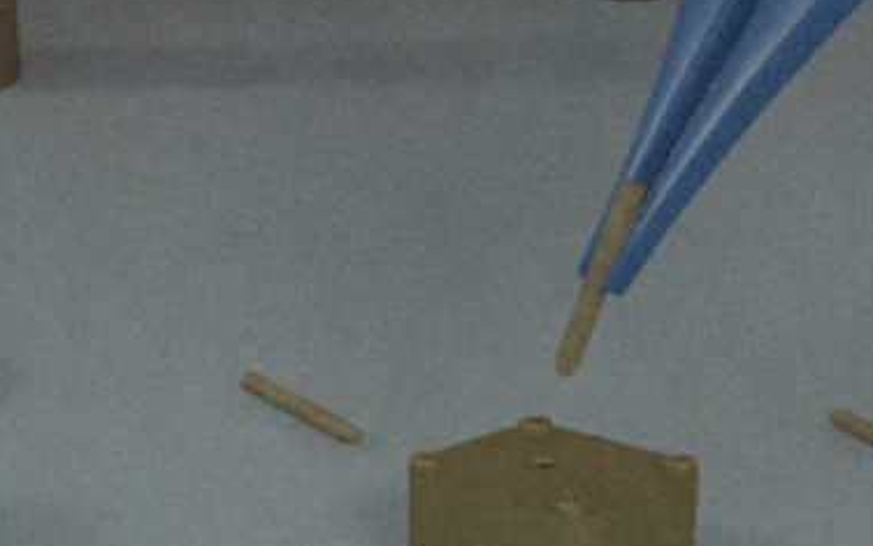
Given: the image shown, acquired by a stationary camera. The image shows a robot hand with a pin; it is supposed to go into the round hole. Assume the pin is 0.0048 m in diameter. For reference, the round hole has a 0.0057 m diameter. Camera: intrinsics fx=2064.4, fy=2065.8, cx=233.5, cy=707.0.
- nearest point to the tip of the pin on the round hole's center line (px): (541, 378)
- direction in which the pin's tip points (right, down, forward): [-0.28, 0.86, 0.42]
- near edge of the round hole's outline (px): (539, 468)
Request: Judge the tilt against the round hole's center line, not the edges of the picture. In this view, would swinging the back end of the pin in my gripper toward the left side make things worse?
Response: No
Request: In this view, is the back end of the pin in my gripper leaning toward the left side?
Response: No
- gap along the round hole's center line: 17.0 mm
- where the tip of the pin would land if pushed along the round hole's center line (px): (560, 457)
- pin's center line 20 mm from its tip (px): (600, 273)
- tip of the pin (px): (563, 373)
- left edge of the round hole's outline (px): (524, 463)
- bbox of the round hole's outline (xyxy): [524, 459, 554, 468]
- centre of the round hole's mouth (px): (539, 464)
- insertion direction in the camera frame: [0.03, 0.90, 0.42]
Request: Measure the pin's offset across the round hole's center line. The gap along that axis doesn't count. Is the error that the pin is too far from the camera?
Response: Yes
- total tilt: 18°
